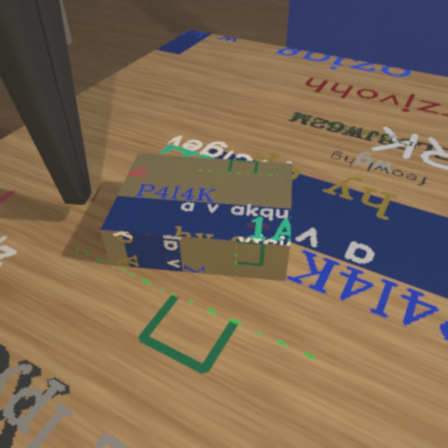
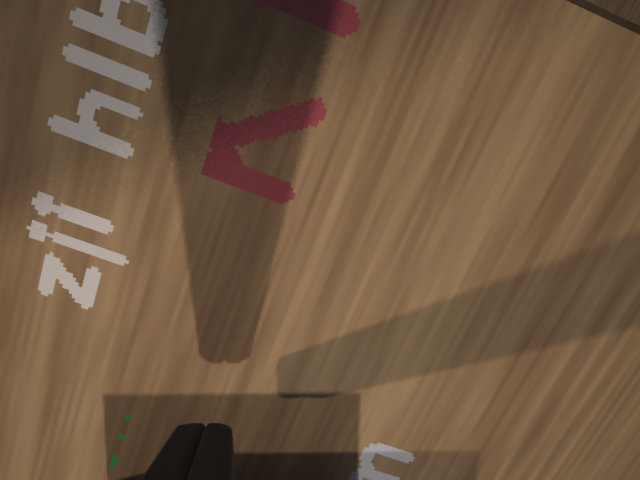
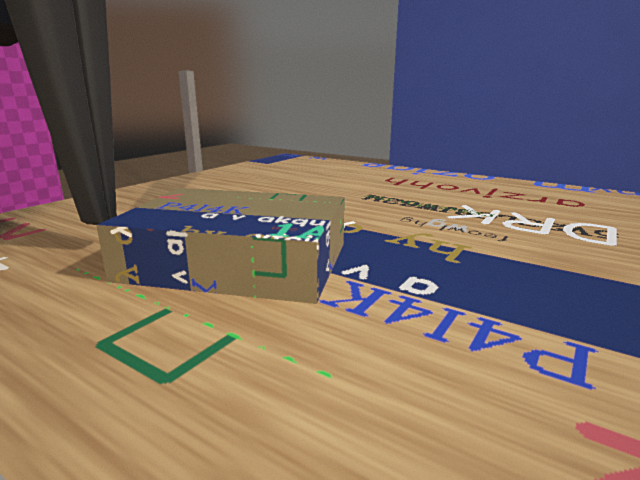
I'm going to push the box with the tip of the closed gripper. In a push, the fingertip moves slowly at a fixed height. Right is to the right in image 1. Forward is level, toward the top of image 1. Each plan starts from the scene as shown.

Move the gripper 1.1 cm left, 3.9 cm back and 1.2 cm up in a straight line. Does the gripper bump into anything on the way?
No

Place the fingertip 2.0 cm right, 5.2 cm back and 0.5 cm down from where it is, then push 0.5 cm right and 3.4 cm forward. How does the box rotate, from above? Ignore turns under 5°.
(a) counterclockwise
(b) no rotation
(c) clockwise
c

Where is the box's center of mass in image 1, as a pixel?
(205, 212)

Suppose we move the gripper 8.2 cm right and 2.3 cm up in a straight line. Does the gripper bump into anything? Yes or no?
Yes

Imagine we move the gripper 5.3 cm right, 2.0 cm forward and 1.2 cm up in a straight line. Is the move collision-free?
No

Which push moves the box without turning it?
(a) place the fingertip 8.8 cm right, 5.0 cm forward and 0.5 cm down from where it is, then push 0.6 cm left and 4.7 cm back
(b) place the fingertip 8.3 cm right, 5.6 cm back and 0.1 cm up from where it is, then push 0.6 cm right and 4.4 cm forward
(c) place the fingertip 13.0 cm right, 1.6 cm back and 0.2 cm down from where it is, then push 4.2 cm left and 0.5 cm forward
(c)

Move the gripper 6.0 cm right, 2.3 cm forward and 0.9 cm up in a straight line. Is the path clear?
No

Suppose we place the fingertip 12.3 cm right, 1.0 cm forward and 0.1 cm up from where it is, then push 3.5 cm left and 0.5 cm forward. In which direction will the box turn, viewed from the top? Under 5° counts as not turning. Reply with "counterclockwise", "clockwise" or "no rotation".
counterclockwise

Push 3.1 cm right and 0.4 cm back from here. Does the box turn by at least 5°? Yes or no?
No

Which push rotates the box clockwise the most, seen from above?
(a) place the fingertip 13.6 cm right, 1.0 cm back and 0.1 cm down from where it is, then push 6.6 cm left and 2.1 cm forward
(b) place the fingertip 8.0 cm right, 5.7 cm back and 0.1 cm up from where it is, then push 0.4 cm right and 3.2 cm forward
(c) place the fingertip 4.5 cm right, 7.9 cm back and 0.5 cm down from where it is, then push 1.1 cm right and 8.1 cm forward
(c)

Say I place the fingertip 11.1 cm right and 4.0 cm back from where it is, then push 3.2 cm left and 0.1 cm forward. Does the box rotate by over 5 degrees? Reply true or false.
true

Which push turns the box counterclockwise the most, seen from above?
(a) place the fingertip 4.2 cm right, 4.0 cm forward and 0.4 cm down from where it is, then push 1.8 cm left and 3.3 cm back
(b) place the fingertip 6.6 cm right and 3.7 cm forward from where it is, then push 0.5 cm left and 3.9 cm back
(a)

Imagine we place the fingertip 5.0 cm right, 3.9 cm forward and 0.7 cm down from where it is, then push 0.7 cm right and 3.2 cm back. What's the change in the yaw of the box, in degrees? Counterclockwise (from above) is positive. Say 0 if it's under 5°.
0

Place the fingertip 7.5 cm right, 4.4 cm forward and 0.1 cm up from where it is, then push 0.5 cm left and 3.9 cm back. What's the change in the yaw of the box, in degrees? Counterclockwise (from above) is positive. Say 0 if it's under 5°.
-7
